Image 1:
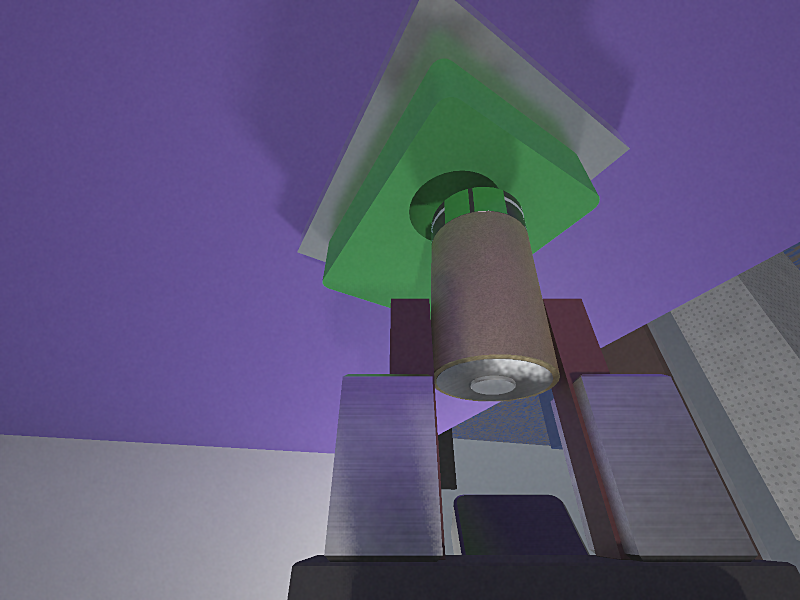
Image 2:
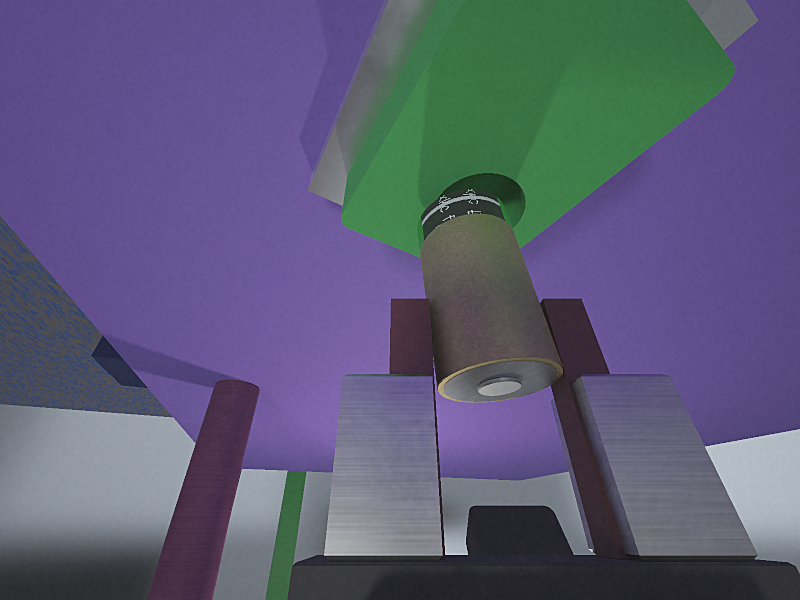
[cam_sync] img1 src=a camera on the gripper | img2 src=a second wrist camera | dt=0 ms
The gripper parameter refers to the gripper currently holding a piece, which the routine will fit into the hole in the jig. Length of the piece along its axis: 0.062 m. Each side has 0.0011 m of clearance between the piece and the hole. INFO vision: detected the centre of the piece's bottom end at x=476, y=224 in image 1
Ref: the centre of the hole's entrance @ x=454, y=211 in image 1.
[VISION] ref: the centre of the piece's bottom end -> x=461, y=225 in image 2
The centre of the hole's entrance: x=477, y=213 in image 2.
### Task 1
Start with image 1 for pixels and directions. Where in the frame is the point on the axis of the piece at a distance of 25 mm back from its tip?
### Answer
x=481, y=276

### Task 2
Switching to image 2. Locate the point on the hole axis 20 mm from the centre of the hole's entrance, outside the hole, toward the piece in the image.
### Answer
x=485, y=251

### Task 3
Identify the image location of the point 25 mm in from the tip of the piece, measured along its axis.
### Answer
x=473, y=278

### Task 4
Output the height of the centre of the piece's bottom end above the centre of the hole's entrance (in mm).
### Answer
7.0

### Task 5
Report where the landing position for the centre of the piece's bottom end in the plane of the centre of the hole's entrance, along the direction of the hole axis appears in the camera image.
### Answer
x=459, y=213

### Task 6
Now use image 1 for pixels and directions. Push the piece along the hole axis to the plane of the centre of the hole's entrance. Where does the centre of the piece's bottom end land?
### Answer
x=473, y=211

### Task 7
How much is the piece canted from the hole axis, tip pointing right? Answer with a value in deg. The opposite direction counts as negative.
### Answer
3

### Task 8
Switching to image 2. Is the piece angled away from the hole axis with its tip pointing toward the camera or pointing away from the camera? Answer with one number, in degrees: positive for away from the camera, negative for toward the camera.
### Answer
-1

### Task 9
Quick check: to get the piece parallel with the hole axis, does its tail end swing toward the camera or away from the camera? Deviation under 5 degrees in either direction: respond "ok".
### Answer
ok
